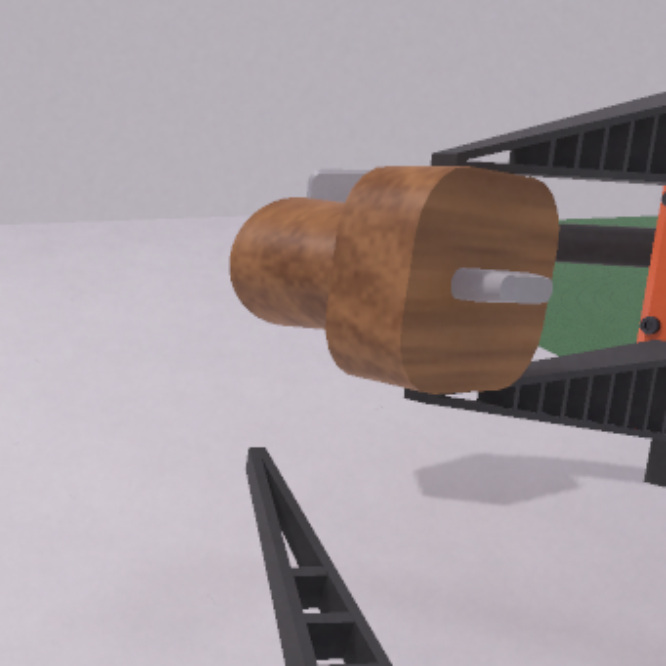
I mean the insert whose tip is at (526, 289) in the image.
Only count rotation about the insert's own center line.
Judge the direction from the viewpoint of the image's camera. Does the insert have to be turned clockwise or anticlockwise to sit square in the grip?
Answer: Anticlockwise
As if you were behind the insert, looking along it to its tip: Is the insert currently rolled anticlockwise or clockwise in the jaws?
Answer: Anticlockwise
